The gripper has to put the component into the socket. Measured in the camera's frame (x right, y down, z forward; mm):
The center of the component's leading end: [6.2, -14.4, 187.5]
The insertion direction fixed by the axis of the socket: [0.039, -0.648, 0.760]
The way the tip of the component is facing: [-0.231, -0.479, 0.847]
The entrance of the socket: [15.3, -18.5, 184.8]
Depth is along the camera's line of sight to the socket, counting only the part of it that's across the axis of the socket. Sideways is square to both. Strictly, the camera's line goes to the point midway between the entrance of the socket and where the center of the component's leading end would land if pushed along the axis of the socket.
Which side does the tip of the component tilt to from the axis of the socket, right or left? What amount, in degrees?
Left, 16°

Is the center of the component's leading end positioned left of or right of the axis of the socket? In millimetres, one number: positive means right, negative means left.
-9.3

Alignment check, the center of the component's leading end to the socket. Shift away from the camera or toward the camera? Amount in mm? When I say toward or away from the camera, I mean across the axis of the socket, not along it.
Toward, 4.5 mm

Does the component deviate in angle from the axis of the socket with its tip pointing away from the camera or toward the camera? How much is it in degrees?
Away, 10°
